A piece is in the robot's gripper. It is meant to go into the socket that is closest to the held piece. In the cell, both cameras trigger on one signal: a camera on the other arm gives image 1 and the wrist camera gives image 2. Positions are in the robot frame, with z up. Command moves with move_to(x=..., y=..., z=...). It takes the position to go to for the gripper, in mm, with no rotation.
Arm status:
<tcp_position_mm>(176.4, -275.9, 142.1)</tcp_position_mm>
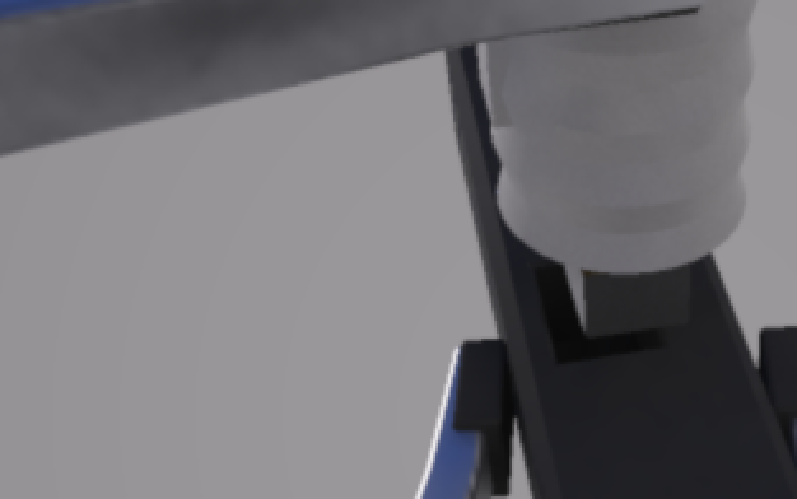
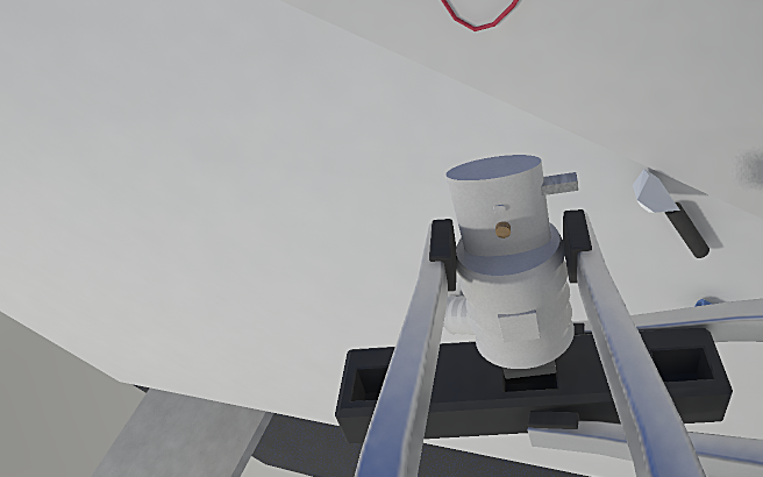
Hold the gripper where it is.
move_to(x=176.4, y=-275.9, z=142.1)
